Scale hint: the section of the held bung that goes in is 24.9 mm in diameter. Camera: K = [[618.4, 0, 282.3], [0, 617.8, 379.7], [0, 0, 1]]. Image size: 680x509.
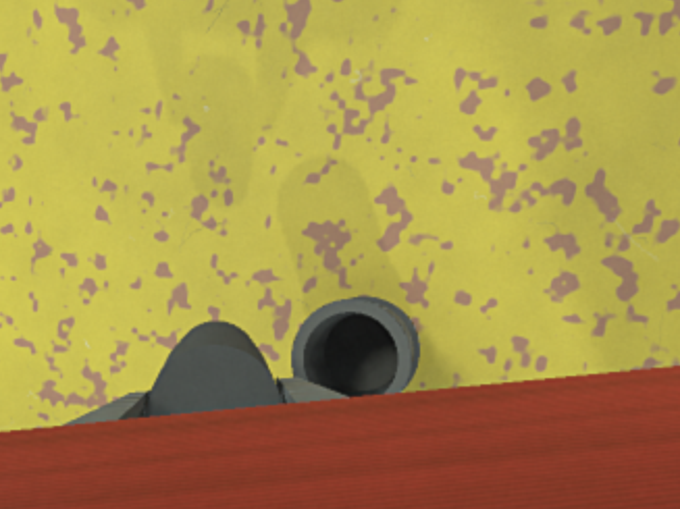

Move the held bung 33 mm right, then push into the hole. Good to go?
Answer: Not yet. Tilt the held bung's tail end 18° left and 10° up in the image, pivoting on its tip. Then make that move, and slide it straight in.
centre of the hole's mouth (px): (349, 359)
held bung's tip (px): (216, 360)
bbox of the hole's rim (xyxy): [303, 311, 398, 406]
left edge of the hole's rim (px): (303, 359)
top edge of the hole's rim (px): (350, 311)
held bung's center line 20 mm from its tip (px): (216, 382)
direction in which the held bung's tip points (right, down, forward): [-0.09, -0.28, 0.96]
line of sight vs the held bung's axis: 14°
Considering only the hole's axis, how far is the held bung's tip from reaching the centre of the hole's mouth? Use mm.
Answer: Hard to tell from nearly end-on: about 3 to 21 mm. A side view would help.
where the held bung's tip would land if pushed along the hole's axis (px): (232, 357)
